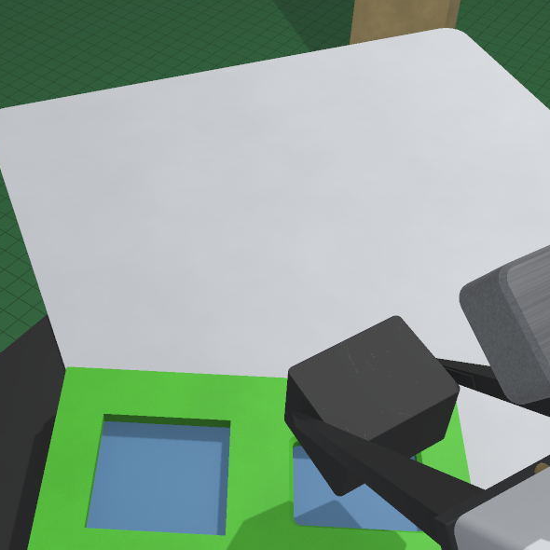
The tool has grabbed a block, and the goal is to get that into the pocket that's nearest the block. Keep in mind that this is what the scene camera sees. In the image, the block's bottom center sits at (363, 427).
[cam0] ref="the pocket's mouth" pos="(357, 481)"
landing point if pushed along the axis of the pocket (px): (354, 478)
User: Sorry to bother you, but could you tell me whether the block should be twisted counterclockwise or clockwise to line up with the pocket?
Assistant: Clockwise
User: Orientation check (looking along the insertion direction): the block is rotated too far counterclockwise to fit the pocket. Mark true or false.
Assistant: True
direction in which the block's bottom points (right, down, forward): [0.01, 0.68, 0.73]
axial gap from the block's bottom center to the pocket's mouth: 3.69 cm
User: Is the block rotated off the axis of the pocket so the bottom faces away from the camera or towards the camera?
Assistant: away
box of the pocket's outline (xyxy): [292, 438, 426, 529]
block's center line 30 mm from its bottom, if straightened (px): (372, 381)
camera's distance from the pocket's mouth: 46.1 cm
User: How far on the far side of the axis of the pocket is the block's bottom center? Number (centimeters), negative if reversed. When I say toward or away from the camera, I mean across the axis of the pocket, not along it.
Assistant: 0.12
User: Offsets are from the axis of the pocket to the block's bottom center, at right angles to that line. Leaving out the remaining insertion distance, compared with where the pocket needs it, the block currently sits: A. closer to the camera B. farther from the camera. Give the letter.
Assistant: B
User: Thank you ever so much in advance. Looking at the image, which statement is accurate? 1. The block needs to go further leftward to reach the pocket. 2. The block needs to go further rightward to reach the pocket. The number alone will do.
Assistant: 2
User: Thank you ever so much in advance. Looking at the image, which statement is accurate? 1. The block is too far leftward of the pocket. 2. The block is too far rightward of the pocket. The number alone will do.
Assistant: 1
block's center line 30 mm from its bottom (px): (371, 389)
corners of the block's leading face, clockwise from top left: (281, 417), (387, 363), (447, 437), (337, 498)
